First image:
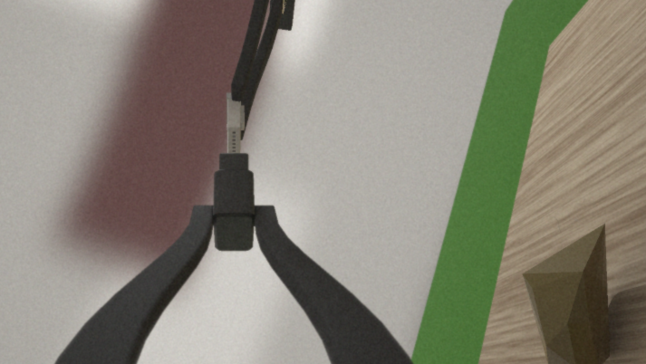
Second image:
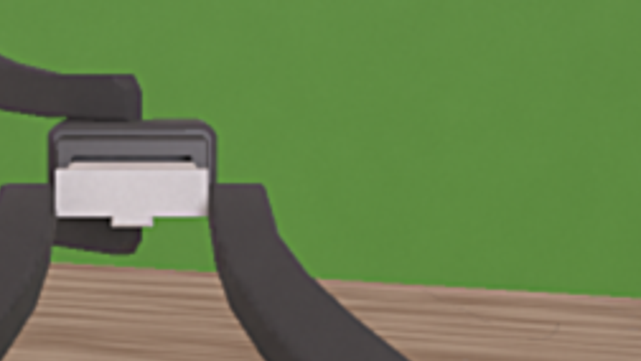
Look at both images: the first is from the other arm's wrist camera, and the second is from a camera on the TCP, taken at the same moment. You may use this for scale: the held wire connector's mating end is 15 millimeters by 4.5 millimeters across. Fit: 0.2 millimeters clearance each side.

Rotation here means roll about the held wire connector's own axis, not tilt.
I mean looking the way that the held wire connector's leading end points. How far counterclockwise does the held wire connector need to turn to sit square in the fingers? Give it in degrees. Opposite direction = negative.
0
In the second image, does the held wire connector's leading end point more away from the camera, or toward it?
away
